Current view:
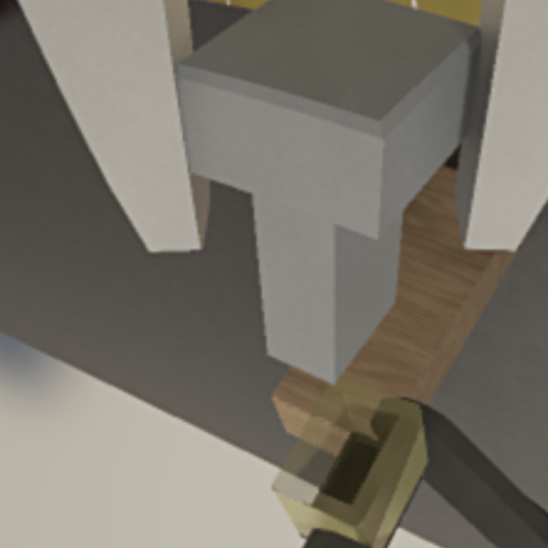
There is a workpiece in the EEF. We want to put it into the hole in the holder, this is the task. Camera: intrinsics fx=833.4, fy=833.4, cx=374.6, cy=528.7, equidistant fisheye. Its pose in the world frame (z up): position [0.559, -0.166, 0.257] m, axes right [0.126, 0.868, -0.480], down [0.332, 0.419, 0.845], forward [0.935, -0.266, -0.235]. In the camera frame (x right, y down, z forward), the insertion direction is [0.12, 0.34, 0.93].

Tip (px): [333, 327]
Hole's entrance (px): [346, 447]
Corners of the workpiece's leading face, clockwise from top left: [332, 276], [395, 302], [334, 384], [267, 354]
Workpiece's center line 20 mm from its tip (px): [333, 219]
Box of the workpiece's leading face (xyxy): [267, 276, 395, 384]
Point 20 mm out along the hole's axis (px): [325, 386]
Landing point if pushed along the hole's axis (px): [360, 419]
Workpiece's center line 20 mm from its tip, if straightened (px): [305, 234]
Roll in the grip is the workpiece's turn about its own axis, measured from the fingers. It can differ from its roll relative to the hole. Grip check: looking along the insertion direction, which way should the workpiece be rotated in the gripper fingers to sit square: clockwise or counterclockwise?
Counterclockwise
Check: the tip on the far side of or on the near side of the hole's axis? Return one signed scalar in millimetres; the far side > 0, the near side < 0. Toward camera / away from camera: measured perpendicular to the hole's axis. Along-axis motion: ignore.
4.2
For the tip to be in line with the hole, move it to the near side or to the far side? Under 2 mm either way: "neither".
Near side
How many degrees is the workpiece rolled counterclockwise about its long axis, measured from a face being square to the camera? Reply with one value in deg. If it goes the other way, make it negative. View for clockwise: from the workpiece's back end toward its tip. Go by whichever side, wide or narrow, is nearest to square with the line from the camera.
-30
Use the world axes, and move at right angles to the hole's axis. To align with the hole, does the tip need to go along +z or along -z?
+z
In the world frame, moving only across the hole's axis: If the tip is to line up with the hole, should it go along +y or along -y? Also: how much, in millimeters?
0.5 mm +y
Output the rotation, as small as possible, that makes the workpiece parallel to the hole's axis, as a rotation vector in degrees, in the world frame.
[0, 11, 4]
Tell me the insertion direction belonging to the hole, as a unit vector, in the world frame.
[1.00, 0.00, 0.01]
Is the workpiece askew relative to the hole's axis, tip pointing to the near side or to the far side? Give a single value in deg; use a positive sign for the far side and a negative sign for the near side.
-4
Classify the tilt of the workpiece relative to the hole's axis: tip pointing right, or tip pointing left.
Left
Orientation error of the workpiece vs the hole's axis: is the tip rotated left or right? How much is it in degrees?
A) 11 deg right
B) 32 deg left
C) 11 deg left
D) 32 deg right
C
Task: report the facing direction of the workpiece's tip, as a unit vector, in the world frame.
[0.98, -0.08, 0.20]
